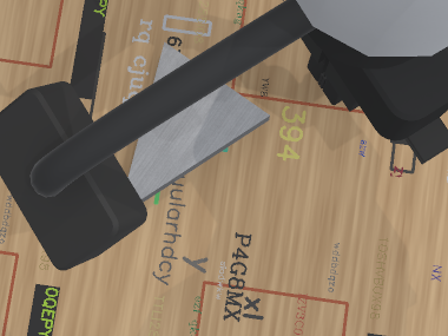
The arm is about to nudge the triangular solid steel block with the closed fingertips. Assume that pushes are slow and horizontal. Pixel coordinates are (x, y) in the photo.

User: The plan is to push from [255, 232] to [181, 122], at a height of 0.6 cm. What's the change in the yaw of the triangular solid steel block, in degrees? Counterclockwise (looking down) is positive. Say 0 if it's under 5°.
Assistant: 0
